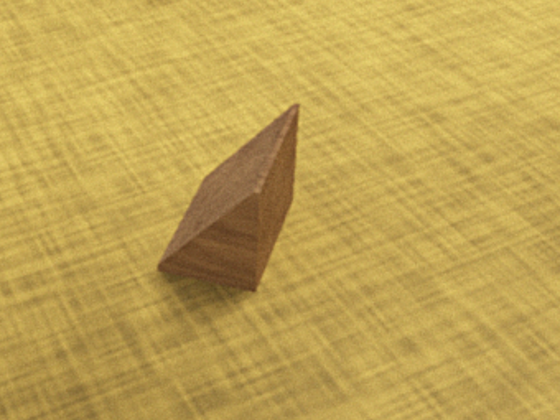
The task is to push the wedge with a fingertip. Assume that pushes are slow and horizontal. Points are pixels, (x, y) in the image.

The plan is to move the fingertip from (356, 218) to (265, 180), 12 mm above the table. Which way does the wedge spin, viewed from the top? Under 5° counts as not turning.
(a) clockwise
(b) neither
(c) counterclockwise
c
